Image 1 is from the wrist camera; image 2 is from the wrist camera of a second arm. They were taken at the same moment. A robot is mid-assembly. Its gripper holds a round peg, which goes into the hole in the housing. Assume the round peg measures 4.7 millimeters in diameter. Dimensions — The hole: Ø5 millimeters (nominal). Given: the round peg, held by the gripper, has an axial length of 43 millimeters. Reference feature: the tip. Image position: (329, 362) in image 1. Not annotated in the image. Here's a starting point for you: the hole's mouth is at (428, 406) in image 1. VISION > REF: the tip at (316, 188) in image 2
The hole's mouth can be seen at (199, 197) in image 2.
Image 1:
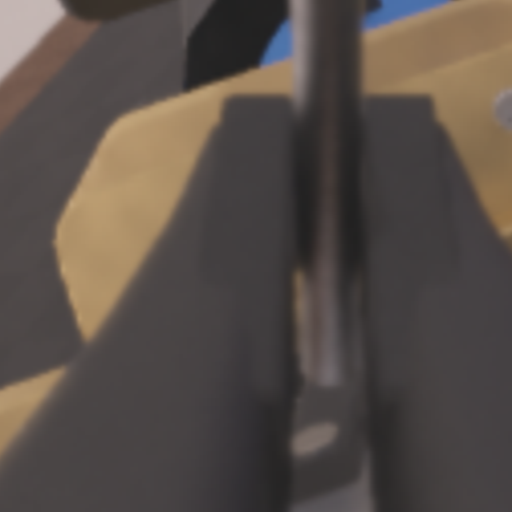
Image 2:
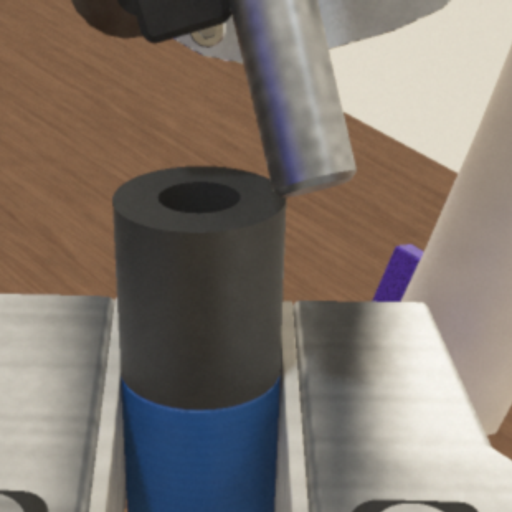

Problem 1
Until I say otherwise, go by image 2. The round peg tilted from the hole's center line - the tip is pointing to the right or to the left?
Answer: right

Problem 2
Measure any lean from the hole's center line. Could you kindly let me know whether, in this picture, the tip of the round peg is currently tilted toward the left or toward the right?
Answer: The tip is tilted toward the right.

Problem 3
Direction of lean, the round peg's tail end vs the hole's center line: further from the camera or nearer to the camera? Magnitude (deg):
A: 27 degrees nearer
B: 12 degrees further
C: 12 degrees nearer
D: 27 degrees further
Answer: D

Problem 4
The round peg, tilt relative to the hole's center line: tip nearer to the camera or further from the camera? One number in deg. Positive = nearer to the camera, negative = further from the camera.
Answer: 27

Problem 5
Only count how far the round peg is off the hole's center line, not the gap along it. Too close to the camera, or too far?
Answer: Too close.

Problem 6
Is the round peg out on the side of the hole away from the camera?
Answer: No

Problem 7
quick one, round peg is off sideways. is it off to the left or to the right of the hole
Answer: to the right

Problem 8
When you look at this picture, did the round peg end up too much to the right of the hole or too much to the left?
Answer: right

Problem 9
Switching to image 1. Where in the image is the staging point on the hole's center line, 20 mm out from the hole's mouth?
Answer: (349, 160)

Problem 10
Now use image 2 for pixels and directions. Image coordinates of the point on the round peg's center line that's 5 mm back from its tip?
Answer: (295, 98)

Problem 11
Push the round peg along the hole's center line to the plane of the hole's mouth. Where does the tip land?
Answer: (313, 233)

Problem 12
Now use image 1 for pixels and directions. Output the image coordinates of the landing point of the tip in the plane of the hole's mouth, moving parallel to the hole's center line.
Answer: (340, 393)

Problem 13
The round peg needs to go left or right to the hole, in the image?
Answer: Right

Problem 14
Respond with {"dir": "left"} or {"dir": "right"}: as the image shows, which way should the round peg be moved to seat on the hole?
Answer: {"dir": "right"}

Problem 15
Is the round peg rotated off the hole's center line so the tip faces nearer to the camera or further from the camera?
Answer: further

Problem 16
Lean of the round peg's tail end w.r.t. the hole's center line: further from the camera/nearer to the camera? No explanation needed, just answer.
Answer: nearer
